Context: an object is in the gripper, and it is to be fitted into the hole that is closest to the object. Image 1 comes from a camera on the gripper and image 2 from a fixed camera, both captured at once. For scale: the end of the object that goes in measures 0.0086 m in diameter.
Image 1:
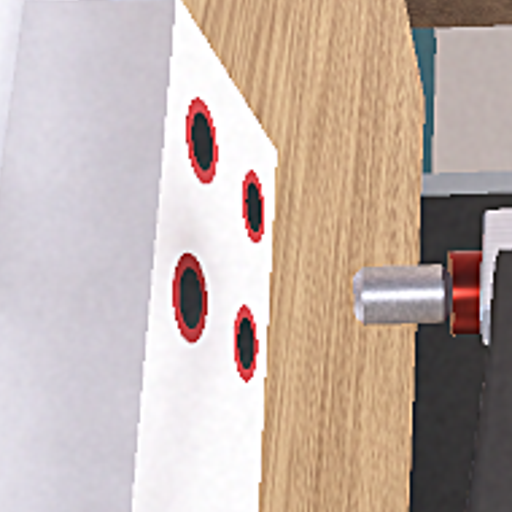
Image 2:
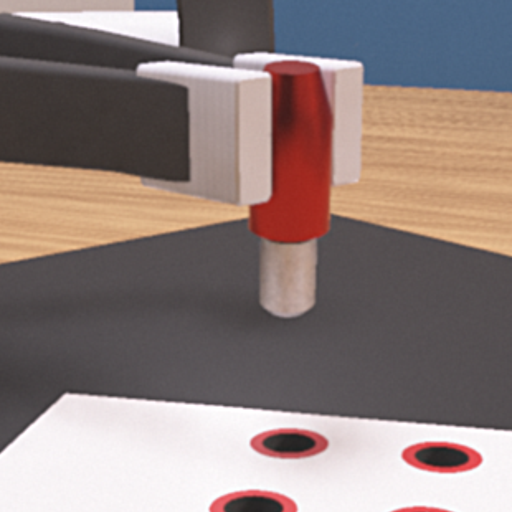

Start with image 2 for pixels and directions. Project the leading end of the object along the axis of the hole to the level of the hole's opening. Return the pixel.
(286, 445)
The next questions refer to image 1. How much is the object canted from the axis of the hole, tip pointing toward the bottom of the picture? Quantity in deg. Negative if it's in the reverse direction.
0
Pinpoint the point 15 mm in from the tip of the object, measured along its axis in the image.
(457, 293)
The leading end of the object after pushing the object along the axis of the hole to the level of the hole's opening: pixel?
(193, 302)
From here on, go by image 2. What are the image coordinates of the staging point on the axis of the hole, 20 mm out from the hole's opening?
(289, 327)
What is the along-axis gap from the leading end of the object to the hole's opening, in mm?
23.5 mm
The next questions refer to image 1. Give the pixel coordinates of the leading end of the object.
(354, 296)
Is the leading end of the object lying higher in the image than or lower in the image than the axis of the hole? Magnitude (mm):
lower, 0.6 mm
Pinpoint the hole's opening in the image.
(190, 298)
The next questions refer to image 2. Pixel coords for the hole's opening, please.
(289, 443)
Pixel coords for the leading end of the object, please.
(287, 308)
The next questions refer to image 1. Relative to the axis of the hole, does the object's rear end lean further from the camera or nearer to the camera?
further
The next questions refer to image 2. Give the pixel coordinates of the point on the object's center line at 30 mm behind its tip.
(291, 124)
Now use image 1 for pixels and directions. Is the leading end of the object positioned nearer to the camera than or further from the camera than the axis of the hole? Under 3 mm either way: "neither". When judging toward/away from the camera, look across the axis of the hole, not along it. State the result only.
neither
